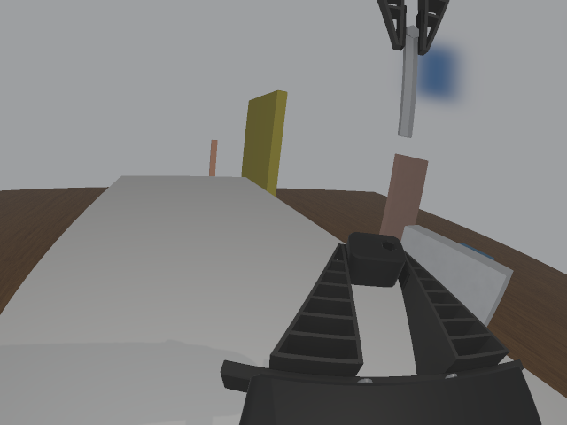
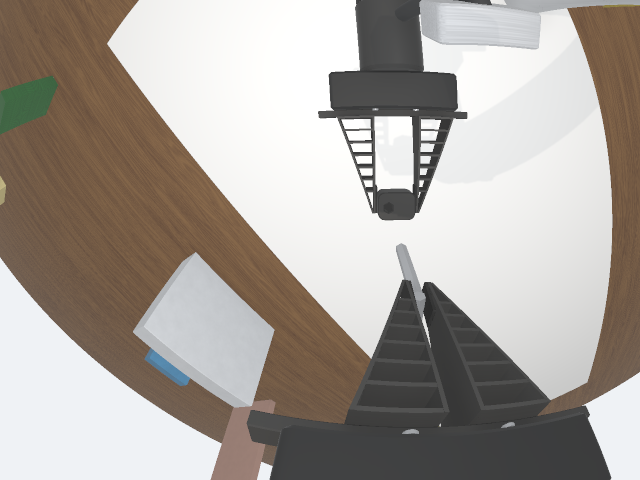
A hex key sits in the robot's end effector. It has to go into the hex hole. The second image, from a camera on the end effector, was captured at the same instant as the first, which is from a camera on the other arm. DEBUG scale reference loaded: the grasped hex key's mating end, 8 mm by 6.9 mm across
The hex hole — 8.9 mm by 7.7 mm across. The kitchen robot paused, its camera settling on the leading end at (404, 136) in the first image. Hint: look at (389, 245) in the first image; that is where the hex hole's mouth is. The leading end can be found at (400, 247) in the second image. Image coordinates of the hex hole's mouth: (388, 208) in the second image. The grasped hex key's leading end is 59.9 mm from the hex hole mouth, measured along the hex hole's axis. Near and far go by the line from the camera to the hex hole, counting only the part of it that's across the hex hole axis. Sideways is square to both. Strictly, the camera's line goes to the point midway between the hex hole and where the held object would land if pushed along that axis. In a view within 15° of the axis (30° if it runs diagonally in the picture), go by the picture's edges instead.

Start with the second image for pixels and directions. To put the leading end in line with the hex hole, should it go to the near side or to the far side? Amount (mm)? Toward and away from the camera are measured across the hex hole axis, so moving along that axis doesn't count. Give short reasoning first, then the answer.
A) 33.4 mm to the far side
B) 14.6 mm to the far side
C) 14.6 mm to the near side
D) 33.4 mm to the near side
The second image: leading end at (400, 247), hex hole at (388, 208)
The first image: leading end at (404, 136), hex hole at (389, 245)
Let g be the gap along the axis, d the offset away from the second image's camera, and s the offset to the right in the second image
s ≈ -3.6 mm
In the second image it looks 28.4 mm out along the axis: 0.24 g + 0.97 d + 0.03 s = 28.4
In the first image it looks 57.0 mm out along the axis: 0.84 g + 0.37 d - 0.4 s = 57.0
Solving: g = 59.7 mm, d = 14.6 mm
Answer: C
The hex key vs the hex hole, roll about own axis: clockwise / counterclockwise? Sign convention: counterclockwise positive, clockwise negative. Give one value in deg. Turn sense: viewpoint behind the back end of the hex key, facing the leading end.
1
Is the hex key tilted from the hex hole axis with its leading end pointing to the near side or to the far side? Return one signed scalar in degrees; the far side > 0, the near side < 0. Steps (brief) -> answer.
Leading end at (400, 247)
50 mm back along its center line: (414, 292)
If it were straight, that would be at (413, 280)
The difference has a component of 12.3 px to the far side
At about 1.59 px/mm, that's 12.3 / 1.59 = 7.7 mm
Its back end leans asin(7.7 / 50) = 9° that way, so its leading end points to the near side
Answer: -9
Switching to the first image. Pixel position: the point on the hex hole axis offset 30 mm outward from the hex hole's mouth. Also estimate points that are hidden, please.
(403, 199)
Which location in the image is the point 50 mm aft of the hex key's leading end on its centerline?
(410, 47)
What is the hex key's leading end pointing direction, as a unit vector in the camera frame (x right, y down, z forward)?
[-0.05, 0.93, 0.37]
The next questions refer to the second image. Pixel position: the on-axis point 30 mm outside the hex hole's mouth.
(392, 216)
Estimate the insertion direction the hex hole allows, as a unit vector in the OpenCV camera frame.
[0.12, -0.32, 0.94]
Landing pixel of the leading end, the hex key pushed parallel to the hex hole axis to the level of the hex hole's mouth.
(391, 224)
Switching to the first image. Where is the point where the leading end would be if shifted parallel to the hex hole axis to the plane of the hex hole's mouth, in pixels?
(380, 230)
